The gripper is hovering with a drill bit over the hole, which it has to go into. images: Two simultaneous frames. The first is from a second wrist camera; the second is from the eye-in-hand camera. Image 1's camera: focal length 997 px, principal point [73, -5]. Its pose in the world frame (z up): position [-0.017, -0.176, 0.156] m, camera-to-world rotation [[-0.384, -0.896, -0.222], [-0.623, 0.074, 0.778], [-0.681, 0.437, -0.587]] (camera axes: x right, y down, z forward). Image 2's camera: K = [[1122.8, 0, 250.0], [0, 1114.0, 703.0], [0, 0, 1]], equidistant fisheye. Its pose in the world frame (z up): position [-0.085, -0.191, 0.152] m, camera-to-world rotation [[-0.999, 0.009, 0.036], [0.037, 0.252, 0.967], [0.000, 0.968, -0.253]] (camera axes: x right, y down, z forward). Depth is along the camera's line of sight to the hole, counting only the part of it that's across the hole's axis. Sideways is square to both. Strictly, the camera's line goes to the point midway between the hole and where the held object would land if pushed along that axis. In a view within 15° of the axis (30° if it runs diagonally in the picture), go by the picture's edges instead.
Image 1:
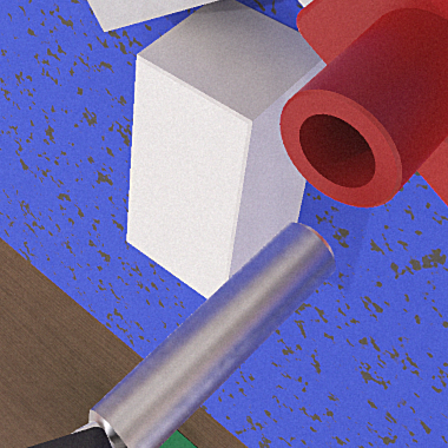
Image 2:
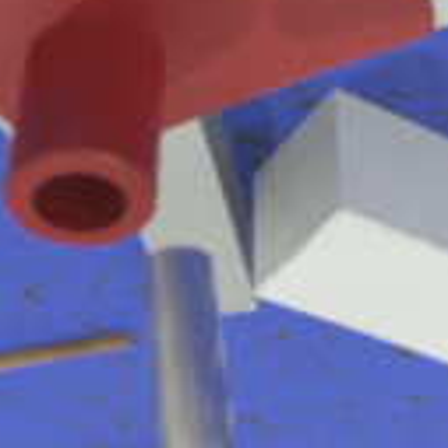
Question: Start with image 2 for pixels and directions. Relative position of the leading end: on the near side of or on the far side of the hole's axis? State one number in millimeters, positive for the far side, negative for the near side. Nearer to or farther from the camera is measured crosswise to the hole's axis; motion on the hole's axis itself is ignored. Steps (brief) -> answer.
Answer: Image 2: leading end at [176, 258], hole at [79, 203]
Image 1: leading end at [314, 244], hole at [336, 151]
Let g be the gap along the axis, d the offset away from image 2's camera, and s the offset to the right in image 2
s ≈ 9.4 mm
In image 2 it looks 4.4 mm out along the axis: 0.77 g + 0.64 d - 0.04 s = 4.4
In image 1 it looks 5.2 mm across the axis (right is positive): -0.73 d + 0.69 s = 5.2
Solving: g = 4.7 mm, d = 1.8 mm
Final answer: +1.8

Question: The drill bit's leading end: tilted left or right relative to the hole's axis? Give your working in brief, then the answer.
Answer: Leading end at [176, 258]
10 mm back along its center line: [186, 353]
If it were straight, that would be at [172, 344]
The difference has a component of 14.9 px right
At about 11.07 px/mm, that's 14.9 / 11.07 = 1.3 mm
Its tail end leans asin(1.3 / 10) = 7° that way, so its leading end points left
Final answer: left

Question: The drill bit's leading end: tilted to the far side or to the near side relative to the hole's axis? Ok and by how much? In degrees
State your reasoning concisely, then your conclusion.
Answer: If it were straight, the drill bit would be seen about 53° from end-on
It's seen about 63° from end-on
Its tail end leans 63 - 53 = 10° to the far side, so its leading end points to the near side
Final answer: 10° to the near side
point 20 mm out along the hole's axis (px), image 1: [225, 262]
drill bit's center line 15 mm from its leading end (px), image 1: [219, 336]
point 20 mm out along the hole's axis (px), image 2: [62, 378]
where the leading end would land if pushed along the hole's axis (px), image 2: [178, 220]
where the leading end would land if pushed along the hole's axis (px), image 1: [337, 219]

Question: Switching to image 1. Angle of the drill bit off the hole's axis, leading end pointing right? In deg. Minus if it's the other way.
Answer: +2

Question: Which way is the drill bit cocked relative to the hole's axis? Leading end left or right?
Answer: right
